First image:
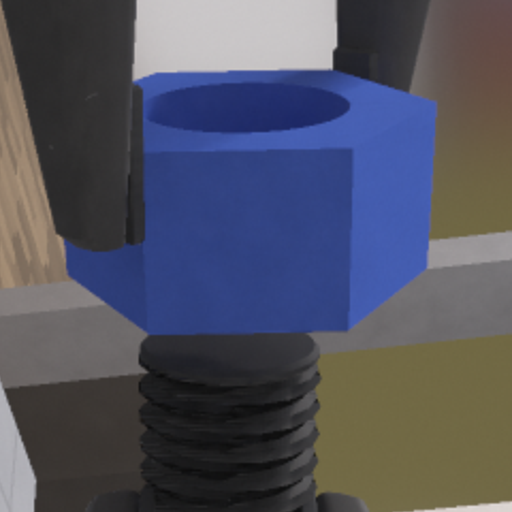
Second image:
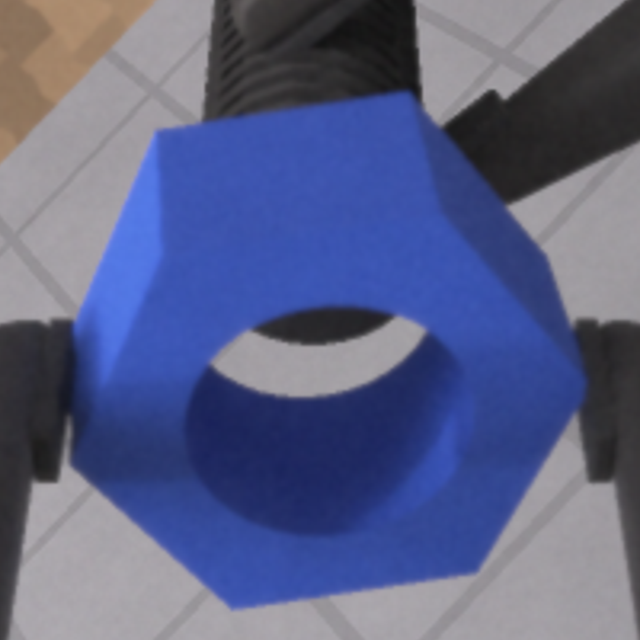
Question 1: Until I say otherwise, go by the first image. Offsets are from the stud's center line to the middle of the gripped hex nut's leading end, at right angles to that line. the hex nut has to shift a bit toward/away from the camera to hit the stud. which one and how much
away, 1.2 mm
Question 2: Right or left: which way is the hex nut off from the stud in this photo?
It's off to the right.
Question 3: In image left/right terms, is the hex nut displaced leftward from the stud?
No
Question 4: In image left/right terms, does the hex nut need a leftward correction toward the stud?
Yes
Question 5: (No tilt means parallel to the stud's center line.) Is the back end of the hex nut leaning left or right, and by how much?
Left, 1.7°
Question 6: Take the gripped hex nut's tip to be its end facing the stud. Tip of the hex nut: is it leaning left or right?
Right.
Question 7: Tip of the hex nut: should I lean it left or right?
Left.
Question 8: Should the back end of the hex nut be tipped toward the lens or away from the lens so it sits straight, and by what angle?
Away from the lens, 5.2°
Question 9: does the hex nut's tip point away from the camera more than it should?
yes
